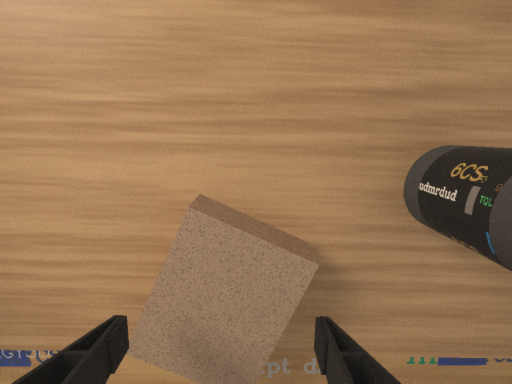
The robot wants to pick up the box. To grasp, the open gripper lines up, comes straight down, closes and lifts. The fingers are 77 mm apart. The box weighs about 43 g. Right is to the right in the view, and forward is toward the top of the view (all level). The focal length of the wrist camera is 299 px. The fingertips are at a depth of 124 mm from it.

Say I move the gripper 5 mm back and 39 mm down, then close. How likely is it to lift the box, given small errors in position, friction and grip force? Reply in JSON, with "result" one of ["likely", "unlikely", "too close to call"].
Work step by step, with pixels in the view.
Open fingertips: (158, 293) and (299, 294)
Their height above the table: 13 mm
Way in: a finger hits the box at (145, 324).
Answer: {"result": "unlikely"}

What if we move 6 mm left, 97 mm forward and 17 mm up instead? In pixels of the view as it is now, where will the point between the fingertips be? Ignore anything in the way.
(188, 76)

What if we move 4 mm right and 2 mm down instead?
(231, 329)

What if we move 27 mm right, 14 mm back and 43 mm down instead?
(277, 305)

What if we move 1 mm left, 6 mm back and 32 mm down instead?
(227, 302)
